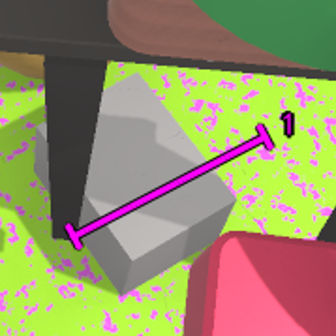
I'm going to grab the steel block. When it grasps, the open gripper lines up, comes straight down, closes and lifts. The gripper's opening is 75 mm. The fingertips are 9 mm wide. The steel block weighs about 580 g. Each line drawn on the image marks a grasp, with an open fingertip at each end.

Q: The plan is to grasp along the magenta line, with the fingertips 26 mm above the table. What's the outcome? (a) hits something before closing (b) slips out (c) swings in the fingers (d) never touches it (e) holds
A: e
